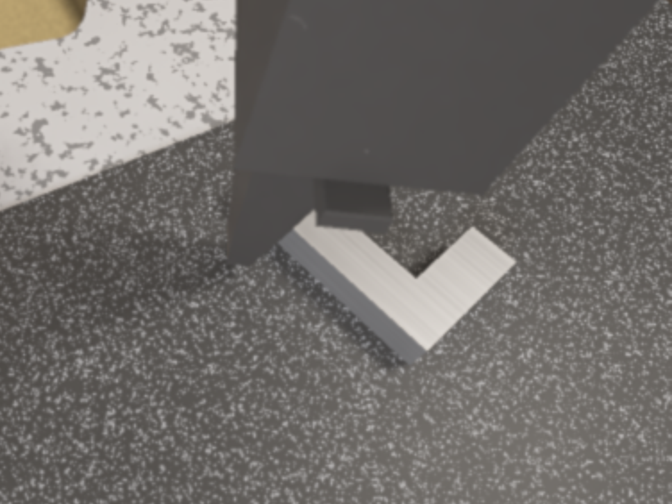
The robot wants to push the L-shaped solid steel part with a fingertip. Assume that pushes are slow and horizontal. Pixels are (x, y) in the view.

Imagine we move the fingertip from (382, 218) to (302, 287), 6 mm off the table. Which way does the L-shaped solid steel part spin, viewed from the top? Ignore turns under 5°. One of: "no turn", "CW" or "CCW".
CCW
